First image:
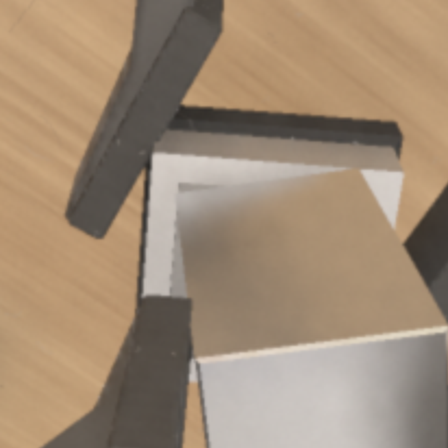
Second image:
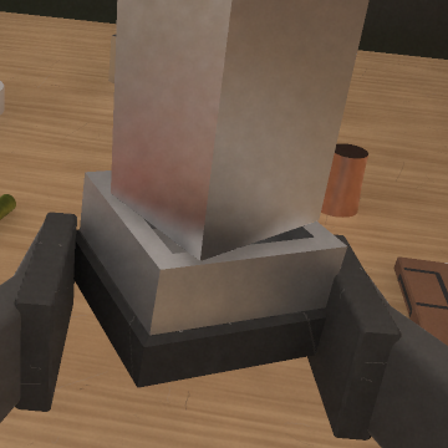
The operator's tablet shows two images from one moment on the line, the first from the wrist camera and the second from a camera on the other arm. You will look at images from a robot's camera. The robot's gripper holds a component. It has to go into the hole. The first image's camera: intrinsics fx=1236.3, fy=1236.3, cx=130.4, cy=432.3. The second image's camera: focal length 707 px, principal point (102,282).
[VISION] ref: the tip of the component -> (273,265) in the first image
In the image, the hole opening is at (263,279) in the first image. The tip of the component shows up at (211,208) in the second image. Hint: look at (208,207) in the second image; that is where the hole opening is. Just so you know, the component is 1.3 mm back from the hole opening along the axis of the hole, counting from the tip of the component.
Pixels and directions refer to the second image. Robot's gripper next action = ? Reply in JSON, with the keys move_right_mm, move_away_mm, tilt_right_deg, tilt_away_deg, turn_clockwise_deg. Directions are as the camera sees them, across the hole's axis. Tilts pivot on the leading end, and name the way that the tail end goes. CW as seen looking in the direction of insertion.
{"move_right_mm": -0.6, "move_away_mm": 3.0, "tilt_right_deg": 4, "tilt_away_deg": 2, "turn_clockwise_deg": 11}

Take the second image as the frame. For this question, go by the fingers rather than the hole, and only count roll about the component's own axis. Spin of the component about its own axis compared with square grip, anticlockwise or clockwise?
anticlockwise
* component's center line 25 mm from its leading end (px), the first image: (294,336)
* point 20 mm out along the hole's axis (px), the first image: (268,334)
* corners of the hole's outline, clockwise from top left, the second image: (111,179), (236,170), (314,237), (172,253)
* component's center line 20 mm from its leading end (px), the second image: (225,100)
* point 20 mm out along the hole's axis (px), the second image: (229,101)
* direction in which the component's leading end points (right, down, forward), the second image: [-0.02, 0.82, 0.57]
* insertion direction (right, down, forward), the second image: [-0.09, 0.83, 0.55]
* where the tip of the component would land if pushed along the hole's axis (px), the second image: (210,214)
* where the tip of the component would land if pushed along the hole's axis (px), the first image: (273,262)
